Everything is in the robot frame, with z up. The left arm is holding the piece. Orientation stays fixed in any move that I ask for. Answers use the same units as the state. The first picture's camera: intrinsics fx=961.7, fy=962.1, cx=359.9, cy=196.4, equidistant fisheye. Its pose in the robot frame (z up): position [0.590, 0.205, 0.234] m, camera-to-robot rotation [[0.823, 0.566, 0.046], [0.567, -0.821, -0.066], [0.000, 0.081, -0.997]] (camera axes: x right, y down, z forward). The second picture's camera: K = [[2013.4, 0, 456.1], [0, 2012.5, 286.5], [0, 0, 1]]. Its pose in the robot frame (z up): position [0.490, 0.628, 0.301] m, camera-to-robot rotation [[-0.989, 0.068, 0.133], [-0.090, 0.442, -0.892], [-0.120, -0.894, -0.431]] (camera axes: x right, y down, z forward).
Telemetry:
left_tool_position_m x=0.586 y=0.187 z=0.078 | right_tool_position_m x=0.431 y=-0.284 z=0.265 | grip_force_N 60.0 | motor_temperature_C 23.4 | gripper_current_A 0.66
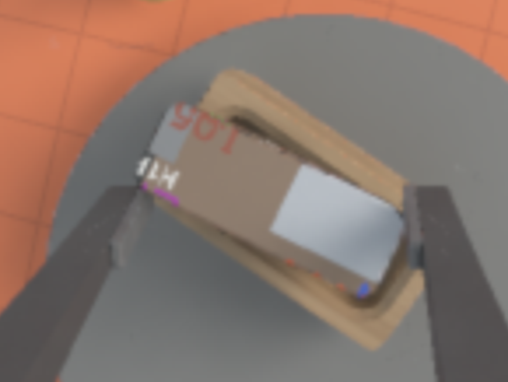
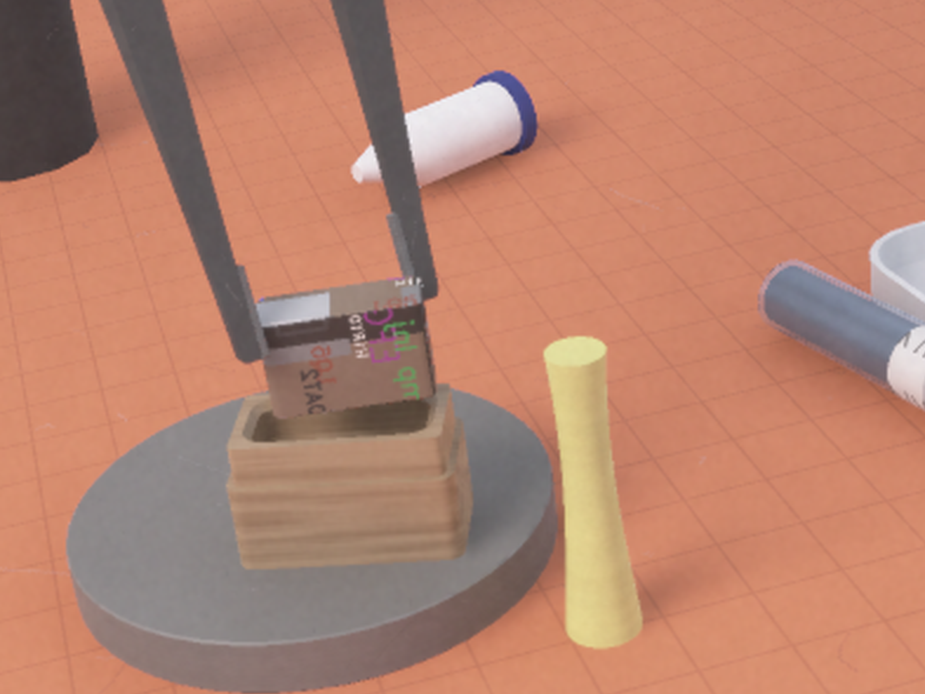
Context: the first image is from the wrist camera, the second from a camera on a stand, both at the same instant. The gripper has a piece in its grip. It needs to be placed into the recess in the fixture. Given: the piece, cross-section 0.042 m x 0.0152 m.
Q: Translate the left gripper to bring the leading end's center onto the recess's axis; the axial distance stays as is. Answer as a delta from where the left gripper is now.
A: x=0.005 y=-0.002 z=0.000
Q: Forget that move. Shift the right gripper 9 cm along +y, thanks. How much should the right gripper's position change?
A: x=0.000 y=0.090 z=0.000
